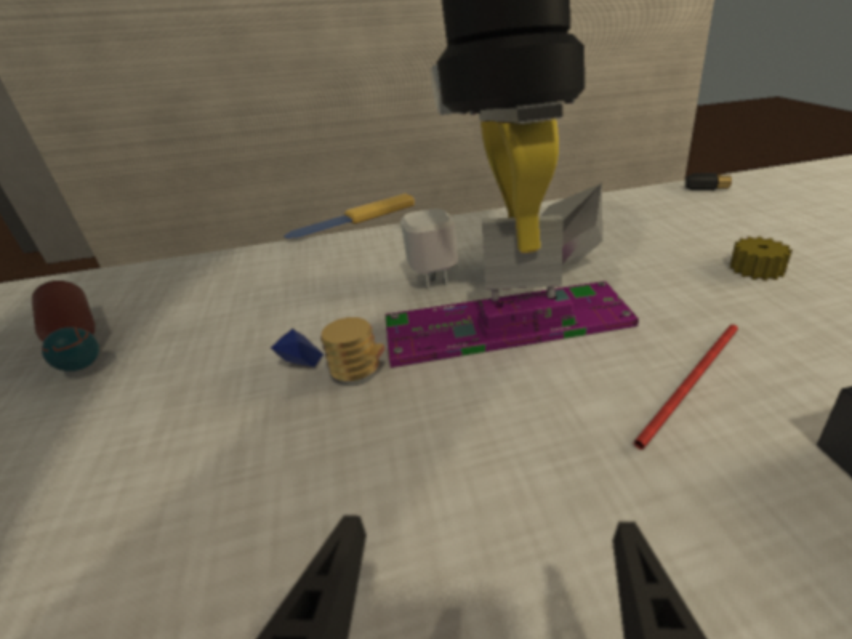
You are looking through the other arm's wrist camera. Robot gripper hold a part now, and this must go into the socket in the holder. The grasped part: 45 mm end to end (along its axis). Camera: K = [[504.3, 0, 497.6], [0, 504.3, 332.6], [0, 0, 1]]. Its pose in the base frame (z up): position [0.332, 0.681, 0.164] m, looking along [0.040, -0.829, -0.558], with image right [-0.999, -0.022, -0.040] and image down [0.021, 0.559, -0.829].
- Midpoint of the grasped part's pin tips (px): (523,298)
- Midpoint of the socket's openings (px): (526,301)
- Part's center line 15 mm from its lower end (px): (522,272)
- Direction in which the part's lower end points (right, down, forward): [0.04, 0.90, 0.43]
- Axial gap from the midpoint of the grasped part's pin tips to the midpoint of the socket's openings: 1.3 mm
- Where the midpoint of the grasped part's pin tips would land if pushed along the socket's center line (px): (523,300)
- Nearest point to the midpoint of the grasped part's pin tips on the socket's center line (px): (526,299)
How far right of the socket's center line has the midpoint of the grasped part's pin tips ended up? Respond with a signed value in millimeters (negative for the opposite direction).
-1.7
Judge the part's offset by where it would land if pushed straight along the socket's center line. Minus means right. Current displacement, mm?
1.7 mm
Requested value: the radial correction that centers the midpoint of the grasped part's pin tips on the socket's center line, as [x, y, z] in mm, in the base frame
[-1.7, 1.6, 0.0]
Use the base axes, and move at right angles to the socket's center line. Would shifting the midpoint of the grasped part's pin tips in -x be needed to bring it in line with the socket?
Yes
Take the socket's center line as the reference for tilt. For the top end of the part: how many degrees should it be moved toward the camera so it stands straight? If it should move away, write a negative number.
+8°
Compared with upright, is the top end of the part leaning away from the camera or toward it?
away
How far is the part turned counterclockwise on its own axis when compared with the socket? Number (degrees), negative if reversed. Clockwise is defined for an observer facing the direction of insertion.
-10
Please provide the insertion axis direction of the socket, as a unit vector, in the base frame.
[0.00, 0.00, -1.00]
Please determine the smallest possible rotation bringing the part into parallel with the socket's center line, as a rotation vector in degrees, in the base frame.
[-8, 0, 0]
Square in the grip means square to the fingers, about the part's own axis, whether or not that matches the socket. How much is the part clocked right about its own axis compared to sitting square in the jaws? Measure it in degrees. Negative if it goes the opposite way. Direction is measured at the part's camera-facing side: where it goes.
-10
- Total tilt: 8 degrees
